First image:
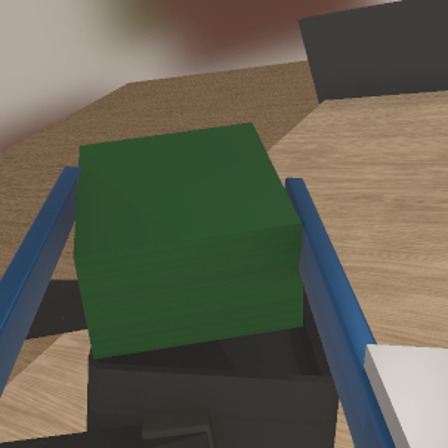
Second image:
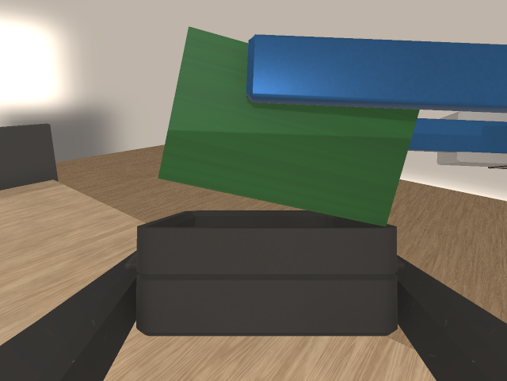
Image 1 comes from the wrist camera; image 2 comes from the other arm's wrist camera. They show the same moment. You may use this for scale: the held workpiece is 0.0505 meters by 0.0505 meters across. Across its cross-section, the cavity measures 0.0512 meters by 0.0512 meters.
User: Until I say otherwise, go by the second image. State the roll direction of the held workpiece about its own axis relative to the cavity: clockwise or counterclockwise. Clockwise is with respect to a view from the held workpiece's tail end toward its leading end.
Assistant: Counterclockwise
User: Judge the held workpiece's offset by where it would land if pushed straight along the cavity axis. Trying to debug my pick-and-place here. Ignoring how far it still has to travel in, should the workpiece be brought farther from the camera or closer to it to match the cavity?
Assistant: Farther
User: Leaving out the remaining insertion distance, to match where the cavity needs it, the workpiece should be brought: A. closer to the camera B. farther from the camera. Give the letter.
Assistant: B
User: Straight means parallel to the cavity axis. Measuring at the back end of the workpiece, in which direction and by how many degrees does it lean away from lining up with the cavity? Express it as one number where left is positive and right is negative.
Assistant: -13°
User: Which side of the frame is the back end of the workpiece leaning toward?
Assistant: Right
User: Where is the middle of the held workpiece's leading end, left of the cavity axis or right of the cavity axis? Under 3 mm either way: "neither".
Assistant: neither
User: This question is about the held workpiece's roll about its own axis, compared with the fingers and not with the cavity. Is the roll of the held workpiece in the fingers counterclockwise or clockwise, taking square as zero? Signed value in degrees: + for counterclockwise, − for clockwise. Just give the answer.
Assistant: +8
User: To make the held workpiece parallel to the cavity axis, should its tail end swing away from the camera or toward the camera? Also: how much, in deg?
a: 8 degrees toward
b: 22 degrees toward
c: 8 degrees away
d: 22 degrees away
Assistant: c
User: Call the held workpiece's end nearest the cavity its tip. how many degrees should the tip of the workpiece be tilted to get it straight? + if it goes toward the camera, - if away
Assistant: +8°
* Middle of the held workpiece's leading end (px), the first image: [186, 273]
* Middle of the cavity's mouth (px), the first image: [211, 307]
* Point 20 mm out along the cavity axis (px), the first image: [215, 239]
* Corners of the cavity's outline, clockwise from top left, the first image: [127, 260], [290, 269], [323, 370], [106, 358]
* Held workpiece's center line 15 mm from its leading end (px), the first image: [181, 227]
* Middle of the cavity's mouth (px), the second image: [262, 216]
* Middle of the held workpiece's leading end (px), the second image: [261, 185]
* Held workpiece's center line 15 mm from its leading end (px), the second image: [273, 134]
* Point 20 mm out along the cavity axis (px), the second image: [262, 152]
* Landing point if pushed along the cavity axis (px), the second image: [261, 218]
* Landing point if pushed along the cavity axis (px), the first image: [184, 304]
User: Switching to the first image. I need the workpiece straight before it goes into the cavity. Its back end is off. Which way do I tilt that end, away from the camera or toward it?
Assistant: Away from the camera.
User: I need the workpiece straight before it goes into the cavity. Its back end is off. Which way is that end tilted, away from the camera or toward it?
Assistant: Toward the camera.
